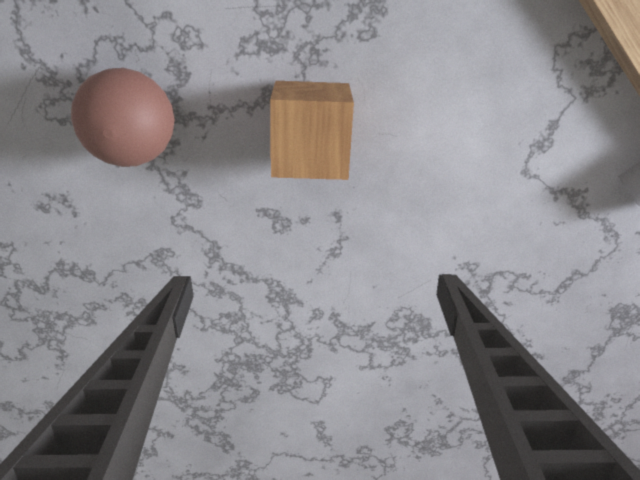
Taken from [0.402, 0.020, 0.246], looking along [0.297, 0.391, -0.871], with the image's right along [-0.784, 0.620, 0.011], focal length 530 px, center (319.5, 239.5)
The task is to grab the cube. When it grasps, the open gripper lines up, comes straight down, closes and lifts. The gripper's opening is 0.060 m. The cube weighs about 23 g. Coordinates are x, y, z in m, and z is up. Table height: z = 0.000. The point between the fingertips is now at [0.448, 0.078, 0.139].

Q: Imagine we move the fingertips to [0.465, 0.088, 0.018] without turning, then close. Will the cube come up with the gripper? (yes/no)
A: no

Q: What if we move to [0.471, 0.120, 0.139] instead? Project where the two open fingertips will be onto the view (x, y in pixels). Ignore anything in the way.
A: [239, 422] and [446, 420]
